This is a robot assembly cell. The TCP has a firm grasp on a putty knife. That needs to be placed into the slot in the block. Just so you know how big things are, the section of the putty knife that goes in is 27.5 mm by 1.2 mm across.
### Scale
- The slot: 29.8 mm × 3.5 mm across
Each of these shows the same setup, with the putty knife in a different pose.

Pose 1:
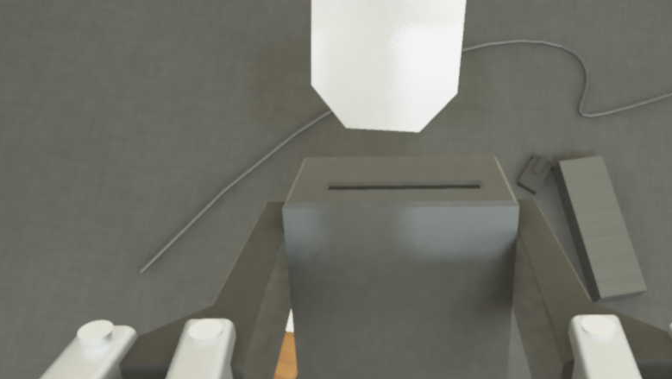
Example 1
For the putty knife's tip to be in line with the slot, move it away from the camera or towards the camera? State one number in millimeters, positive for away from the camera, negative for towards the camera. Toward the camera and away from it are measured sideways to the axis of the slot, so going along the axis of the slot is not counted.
-5
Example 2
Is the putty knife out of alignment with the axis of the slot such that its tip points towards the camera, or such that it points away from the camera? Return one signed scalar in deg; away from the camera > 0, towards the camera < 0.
2
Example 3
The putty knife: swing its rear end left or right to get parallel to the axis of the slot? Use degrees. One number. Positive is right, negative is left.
-4
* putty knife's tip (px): x=382, y=129
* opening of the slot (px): x=404, y=185
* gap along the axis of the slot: 10 mm

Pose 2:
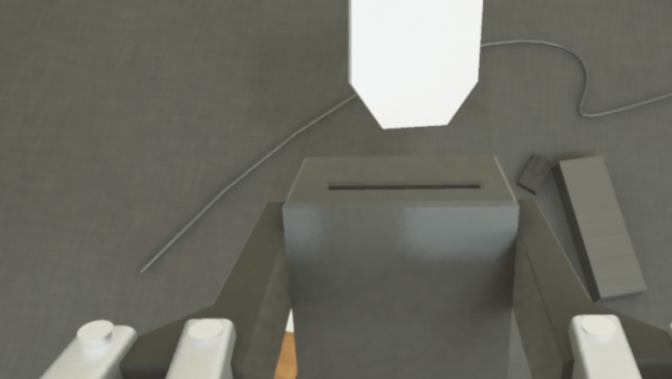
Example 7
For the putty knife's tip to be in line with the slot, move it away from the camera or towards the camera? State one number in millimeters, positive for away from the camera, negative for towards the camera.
0
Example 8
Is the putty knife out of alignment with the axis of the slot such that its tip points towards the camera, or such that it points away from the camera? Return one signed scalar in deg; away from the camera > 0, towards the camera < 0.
-6
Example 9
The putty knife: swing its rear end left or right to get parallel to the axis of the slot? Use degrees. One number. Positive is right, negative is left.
-2
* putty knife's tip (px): x=415, y=125
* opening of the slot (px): x=404, y=185
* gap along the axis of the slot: 12 mm

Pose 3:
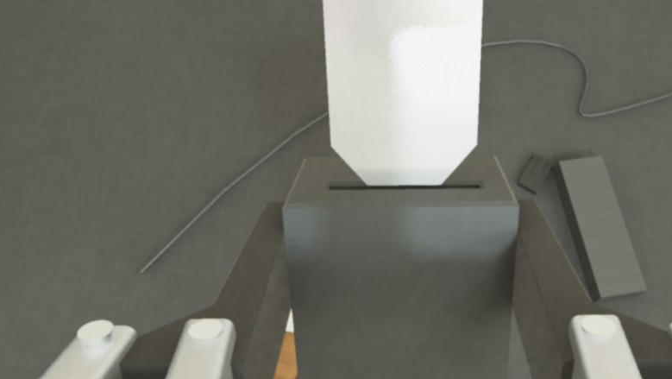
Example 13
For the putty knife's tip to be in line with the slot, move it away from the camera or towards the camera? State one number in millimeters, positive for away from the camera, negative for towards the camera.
0
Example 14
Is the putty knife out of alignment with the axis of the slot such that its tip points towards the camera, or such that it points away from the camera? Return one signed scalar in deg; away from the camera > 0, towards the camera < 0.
0
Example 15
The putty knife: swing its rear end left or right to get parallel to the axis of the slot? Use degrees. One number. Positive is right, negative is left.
0
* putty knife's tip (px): x=404, y=184
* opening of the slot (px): x=404, y=185
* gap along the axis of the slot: 0 mm

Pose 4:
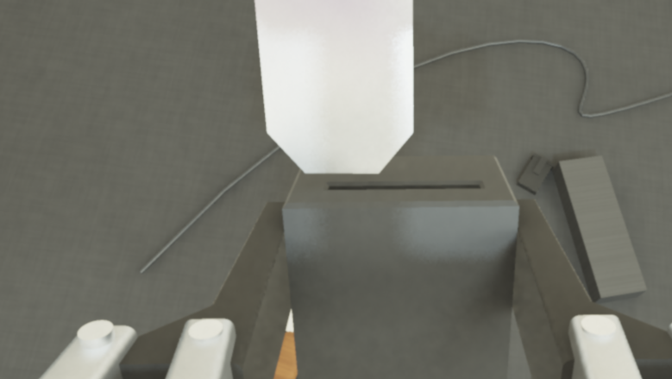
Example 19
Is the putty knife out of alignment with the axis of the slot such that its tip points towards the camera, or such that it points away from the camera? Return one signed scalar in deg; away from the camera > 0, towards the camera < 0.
-1
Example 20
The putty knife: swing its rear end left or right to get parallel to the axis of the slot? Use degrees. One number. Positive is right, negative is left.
0
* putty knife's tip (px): x=342, y=172
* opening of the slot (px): x=404, y=185
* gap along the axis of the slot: 3 mm

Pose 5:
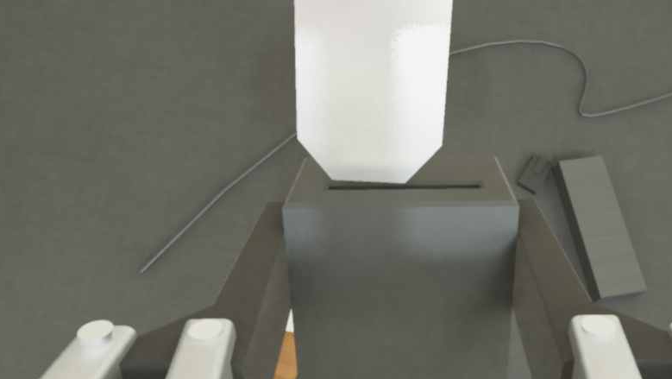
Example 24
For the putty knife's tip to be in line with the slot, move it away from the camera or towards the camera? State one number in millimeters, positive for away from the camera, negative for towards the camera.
-1
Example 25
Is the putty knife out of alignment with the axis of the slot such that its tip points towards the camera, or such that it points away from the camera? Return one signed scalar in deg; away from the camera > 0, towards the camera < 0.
0
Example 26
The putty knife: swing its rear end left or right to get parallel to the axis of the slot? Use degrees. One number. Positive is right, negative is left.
-3
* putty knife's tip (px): x=368, y=180
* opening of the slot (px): x=404, y=185
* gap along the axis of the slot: 1 mm

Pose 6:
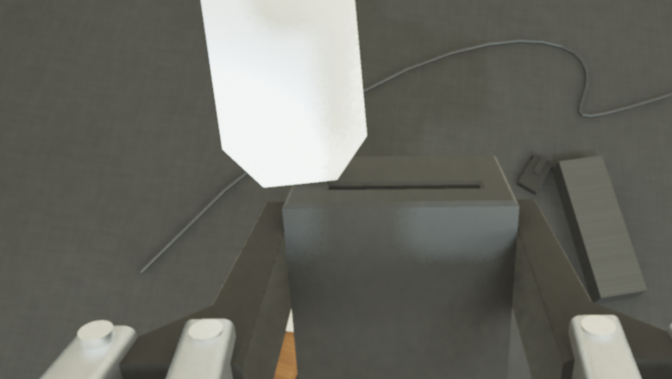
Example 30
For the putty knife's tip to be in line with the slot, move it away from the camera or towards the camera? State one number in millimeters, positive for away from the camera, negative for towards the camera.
-2
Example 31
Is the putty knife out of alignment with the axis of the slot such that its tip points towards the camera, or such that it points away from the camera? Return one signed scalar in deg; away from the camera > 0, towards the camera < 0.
-10
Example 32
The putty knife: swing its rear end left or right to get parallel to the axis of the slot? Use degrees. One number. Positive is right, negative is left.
3
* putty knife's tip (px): x=300, y=183
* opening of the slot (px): x=404, y=185
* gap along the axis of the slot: 0 mm

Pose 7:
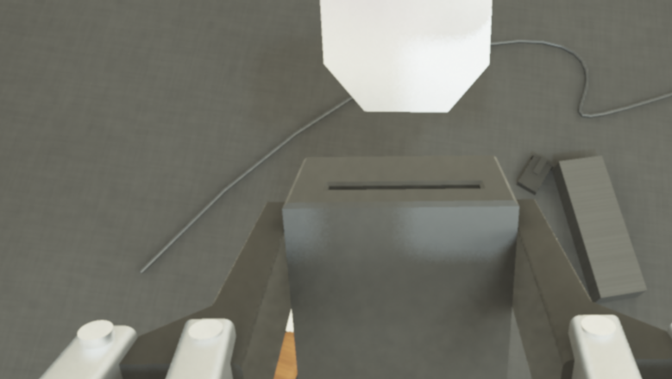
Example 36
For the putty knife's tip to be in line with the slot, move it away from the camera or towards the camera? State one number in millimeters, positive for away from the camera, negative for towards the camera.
9
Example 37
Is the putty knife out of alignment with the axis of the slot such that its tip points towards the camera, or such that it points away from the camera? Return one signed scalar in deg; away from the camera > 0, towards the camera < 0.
0
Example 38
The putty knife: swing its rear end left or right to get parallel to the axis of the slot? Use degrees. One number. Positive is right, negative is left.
0
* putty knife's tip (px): x=406, y=111
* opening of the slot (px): x=404, y=185
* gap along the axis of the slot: 17 mm

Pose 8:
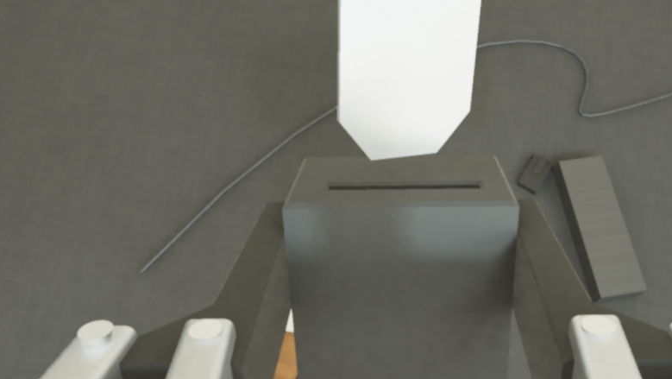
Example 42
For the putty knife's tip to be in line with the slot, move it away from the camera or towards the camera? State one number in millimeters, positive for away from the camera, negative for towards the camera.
-2
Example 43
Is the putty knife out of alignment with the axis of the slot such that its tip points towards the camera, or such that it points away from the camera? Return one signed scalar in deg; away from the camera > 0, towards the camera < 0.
2
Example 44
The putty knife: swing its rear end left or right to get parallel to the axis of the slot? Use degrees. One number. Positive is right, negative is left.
-4
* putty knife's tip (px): x=403, y=155
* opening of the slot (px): x=404, y=185
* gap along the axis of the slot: 5 mm
